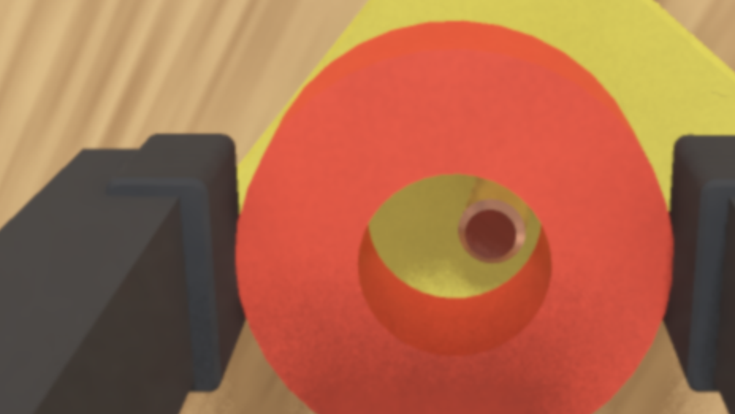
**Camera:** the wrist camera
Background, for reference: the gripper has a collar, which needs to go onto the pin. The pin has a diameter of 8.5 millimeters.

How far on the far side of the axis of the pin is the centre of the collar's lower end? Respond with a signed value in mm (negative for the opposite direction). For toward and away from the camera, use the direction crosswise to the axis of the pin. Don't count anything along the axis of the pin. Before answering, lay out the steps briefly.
Leading end at [454, 216], pin at [490, 234]
Gap along the axis ≈ 18.5 mm
Pushed straight on, it lands at [473, 171]
Its miss has a component of 53.6 px towards the camera
Scale that way ≈ 7.68 px/mm
Offset = 53.6 / 7.68 = 7.0 mm
So: -7.0

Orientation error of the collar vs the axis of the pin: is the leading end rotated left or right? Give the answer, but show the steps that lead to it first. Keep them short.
Leading end at [454, 216]
10 mm back along its center line: [454, 247]
If it were straight, that would be at [442, 246]
The difference has a component of 11.8 px right
At about 9.77 px/mm, that's 11.8 / 9.77 = 1.2 mm
Its tail end leans asin(1.2 / 10) = 7° that way, so its leading end points left
So: left
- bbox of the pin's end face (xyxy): [464, 209, 516, 258]
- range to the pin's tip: 16.0 cm
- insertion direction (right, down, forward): [0.12, -0.36, 0.93]
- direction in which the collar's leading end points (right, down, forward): [-0.01, -0.37, 0.93]
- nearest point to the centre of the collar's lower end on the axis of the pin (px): [474, 286]
